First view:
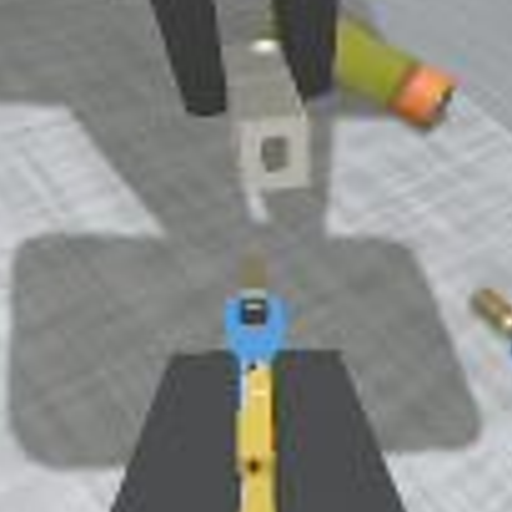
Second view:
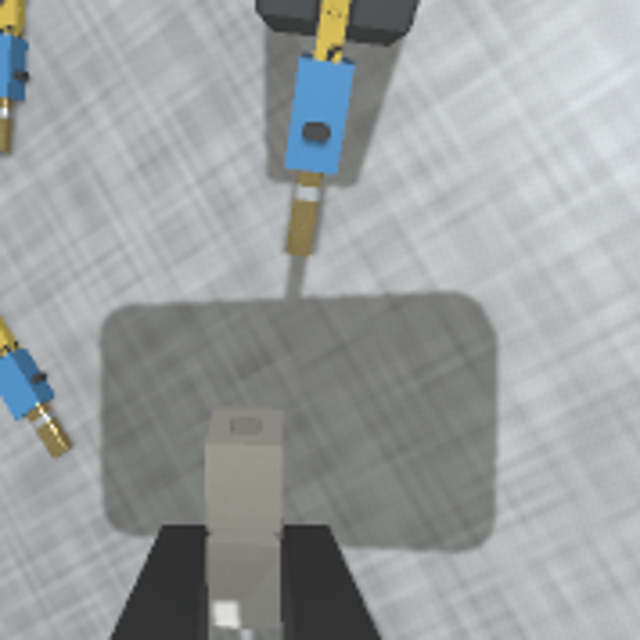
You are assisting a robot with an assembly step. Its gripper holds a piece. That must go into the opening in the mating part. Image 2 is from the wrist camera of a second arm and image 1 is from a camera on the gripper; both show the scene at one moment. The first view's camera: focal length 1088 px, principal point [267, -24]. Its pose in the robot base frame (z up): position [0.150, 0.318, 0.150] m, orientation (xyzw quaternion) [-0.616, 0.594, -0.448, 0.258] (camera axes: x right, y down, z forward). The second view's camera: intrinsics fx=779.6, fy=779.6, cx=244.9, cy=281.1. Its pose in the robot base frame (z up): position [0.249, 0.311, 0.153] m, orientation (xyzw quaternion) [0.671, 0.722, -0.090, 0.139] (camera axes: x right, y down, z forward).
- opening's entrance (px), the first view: [275, 154]
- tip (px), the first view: [253, 276]
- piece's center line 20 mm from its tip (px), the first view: [254, 366]
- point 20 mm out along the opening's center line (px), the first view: [298, 228]
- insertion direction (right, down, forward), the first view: [-0.15, -0.34, 0.93]
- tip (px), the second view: [298, 250]
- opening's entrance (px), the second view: [246, 425]
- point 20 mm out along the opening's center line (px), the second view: [246, 286]
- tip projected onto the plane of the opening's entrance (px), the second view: [295, 417]
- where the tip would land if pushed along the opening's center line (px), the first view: [231, 179]
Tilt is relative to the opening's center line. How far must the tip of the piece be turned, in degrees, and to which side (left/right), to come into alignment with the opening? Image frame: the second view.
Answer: 7 degrees, right
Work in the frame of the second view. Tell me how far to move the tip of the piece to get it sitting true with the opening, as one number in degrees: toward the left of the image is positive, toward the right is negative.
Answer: -7°
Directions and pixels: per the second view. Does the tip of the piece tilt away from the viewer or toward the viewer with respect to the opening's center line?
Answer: away
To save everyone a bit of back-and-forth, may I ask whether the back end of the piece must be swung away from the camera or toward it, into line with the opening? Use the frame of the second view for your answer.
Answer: Away
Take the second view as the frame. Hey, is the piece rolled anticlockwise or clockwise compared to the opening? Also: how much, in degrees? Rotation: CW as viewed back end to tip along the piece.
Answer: Hard to tell from this view: probably between 25° clockwise and 15° anticlockwise. A closer look or another angle would help.
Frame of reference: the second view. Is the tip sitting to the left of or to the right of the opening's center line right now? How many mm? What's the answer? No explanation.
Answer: 7.0 mm right
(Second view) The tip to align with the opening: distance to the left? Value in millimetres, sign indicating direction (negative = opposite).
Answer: 7.0
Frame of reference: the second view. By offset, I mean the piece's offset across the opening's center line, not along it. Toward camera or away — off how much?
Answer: 3.2 mm away from the camera.
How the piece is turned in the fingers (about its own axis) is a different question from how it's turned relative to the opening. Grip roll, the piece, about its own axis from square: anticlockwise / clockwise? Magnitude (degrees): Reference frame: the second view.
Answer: Unclear from this view: somewhere between 25° clockwise and 15° anticlockwise. I'd look again from closer, or from another side.
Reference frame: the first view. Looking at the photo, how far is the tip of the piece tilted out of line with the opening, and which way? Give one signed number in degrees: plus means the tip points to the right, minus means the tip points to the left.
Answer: 6°
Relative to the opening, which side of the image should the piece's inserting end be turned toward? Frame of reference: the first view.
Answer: Left
